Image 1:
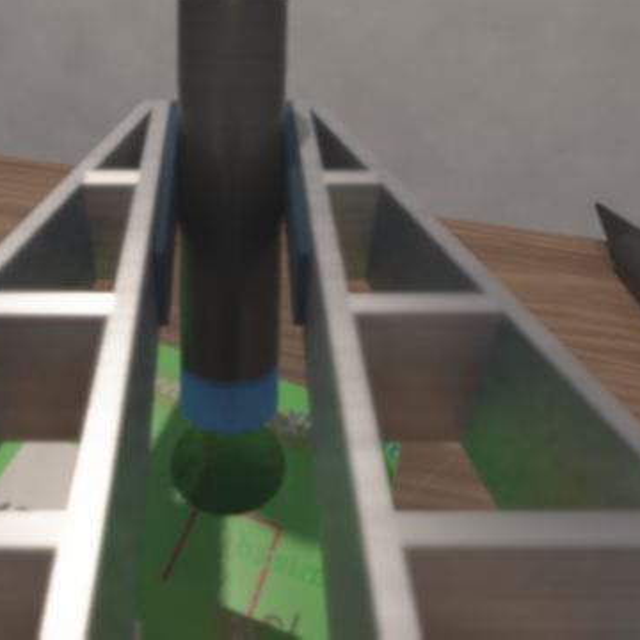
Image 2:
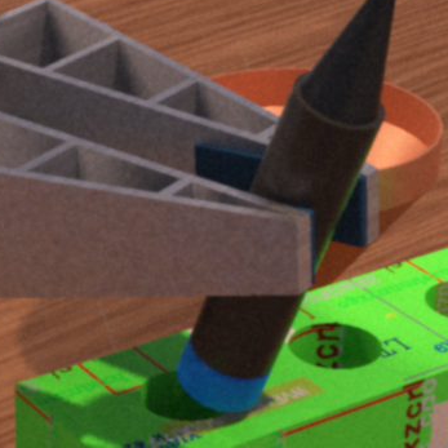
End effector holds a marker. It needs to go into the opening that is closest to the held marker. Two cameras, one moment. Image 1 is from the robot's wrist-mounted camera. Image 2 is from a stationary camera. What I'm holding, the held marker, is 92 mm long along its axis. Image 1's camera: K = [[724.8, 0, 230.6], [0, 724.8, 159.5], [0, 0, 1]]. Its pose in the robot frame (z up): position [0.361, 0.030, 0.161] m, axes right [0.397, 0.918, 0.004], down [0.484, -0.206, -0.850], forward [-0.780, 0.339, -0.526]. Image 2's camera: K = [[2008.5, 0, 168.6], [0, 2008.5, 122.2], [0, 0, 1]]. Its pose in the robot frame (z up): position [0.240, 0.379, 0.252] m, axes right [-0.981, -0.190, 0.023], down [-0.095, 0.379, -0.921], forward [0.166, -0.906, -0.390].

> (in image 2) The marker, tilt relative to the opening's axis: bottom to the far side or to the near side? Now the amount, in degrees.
11° to the far side

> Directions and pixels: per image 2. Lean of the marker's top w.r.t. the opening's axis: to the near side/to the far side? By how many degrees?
11° to the near side

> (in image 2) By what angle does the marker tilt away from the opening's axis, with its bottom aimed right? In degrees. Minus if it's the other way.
-16

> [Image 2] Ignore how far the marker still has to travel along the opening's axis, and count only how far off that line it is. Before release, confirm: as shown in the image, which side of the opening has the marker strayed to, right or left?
Right

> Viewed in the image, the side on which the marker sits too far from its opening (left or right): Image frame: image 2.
Right

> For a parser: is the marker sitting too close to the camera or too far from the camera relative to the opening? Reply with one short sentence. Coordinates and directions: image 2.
It is too close to the camera.
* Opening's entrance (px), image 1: (227, 462)
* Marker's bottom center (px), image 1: (229, 409)
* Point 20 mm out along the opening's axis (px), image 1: (228, 375)
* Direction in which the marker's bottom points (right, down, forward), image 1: [-0.01, 0.98, 0.21]
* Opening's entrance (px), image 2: (187, 395)
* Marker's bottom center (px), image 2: (217, 384)
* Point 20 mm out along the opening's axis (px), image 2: (190, 299)
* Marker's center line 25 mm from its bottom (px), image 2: (260, 283)
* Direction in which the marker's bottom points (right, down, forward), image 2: [-0.29, 0.79, 0.54]
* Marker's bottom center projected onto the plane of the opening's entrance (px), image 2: (216, 406)
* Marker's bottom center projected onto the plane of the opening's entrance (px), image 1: (229, 427)
